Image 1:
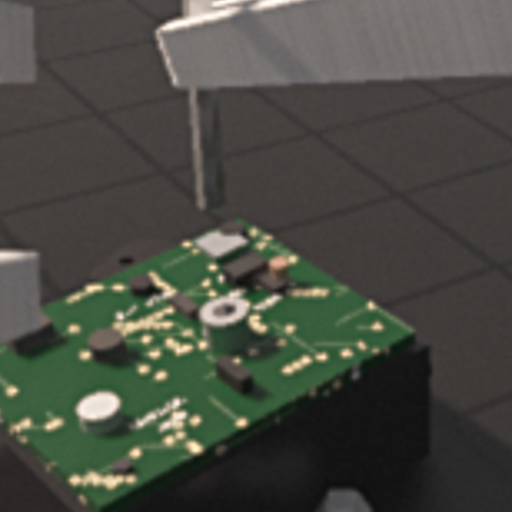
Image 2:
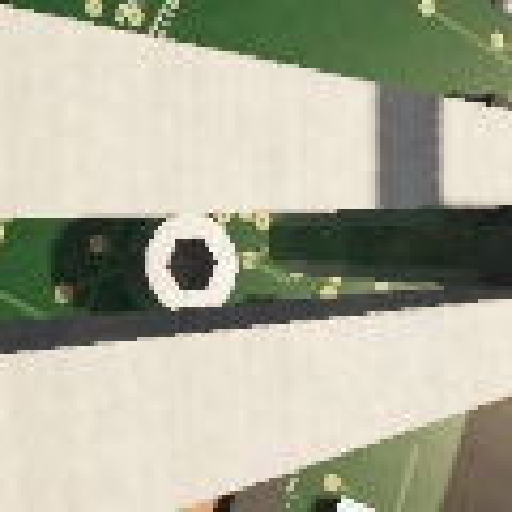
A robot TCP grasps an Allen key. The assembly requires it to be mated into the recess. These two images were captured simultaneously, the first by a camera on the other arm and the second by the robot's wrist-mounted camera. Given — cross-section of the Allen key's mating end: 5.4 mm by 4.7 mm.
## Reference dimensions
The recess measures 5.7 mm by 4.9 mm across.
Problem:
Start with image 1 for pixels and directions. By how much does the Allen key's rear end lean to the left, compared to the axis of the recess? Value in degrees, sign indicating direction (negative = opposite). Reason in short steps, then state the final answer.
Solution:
Leading end at (211, 206)
30 mm back along its center line: (202, 69)
If it were straight, that would be at (192, 72)
The difference has a component of 10.6 px to the right
At about 5.38 px/mm, that's 10.6 / 5.38 = 2.0 mm
Its rear end leans asin(2.0 / 30) = 4° that way, so its leading end points to the left
Answer: -4

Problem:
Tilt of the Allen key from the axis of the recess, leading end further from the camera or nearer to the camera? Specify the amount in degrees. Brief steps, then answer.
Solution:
If it were straight, the Allen key would be seen about 60° from end-on
It's seen about 62° from end-on
Its rear end leans 62 - 60 = 2° further from the camera, so its leading end points nearer to the camera
Answer: nearer, 2°

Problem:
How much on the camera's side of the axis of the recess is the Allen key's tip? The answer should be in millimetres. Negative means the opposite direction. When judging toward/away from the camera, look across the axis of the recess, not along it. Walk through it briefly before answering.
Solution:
Image 1: leading end at (211, 206), recess at (224, 310)
Image 2: leading end at (292, 241), recess at (192, 264)
Let g be the gap along the axis, d the offset away from image 1's camera, and s the offset to the right in image 1
s ≈ 0.6 mm
In image 1 it looks 21.0 mm out along the axis: 0.83 g + 0.56 d = 21.0
In image 2 it looks -0.7 mm across the axis (down is positive): 0.87 d + 0.5 s = -0.7
Solving: g = 26.1 mm, d = -1.1 mm
Answer: 1.1
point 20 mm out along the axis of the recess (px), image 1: (212, 229)
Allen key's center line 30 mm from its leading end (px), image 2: (472, 245)
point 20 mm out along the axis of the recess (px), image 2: (275, 252)
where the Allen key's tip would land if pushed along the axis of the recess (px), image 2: (180, 258)
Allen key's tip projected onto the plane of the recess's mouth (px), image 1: (227, 312)
